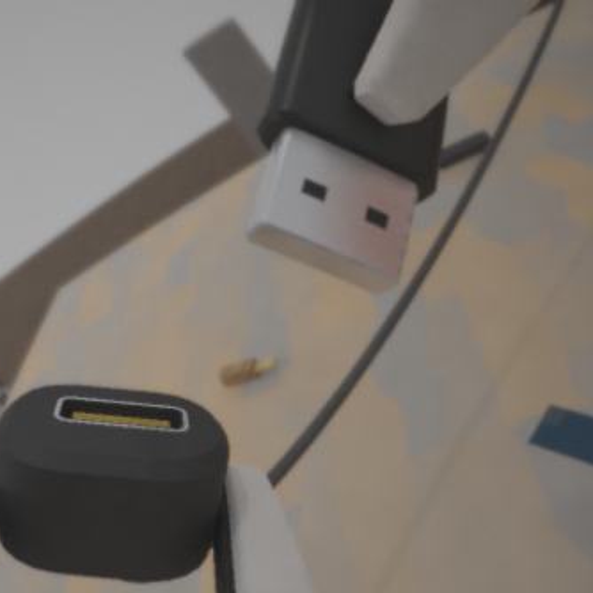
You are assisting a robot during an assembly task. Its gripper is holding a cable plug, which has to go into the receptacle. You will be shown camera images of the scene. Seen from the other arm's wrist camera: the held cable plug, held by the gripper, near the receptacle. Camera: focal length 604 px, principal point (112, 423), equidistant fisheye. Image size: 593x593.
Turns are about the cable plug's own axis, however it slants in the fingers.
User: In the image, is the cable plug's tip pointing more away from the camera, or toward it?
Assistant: Toward
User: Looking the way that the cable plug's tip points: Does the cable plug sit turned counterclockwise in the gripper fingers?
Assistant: No
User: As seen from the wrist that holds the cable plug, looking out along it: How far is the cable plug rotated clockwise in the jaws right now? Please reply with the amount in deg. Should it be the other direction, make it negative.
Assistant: 3.6
